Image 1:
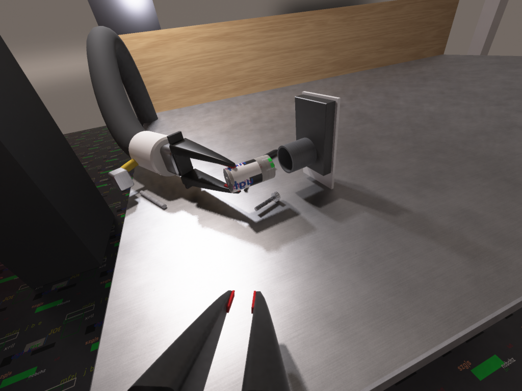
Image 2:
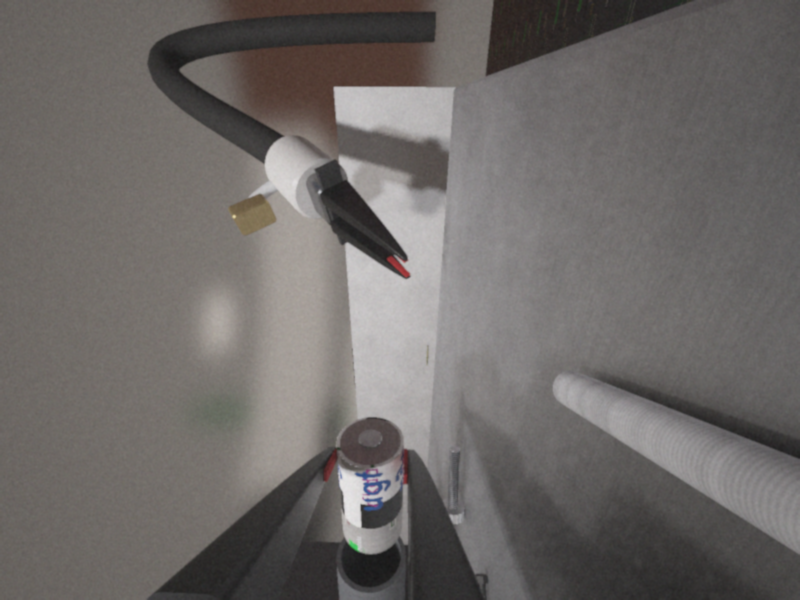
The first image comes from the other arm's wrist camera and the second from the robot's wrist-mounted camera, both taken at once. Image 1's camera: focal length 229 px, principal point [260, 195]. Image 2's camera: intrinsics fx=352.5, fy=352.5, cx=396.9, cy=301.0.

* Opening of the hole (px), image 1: [285, 159]
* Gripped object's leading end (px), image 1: [269, 166]
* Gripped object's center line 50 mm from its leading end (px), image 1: [235, 178]
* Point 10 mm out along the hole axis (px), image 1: [279, 162]
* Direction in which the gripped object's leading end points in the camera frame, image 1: [0.89, -0.34, 0.30]
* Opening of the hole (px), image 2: [371, 554]
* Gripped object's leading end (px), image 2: [372, 523]
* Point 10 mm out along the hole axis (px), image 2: [371, 542]
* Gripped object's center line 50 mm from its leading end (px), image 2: [370, 456]
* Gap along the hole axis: 2.5 cm
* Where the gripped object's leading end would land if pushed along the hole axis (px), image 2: [373, 553]
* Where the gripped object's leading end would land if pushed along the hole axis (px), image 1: [285, 160]
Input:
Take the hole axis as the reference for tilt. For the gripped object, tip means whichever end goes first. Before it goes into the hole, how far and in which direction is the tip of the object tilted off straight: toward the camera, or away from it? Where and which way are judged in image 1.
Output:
2.3° toward the camera
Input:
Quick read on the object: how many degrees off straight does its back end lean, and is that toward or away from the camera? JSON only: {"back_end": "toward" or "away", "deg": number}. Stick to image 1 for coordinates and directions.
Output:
{"back_end": "away", "deg": 2.3}
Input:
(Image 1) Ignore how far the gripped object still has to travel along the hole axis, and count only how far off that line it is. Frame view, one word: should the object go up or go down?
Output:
up
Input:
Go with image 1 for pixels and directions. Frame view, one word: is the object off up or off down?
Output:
down
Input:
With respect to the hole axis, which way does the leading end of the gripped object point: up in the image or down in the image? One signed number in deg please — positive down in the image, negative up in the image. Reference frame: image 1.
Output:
1.3
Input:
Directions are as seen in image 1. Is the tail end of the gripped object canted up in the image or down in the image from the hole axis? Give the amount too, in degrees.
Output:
Up, 1.3°
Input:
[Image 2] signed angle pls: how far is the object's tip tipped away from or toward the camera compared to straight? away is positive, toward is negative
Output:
+2.6°
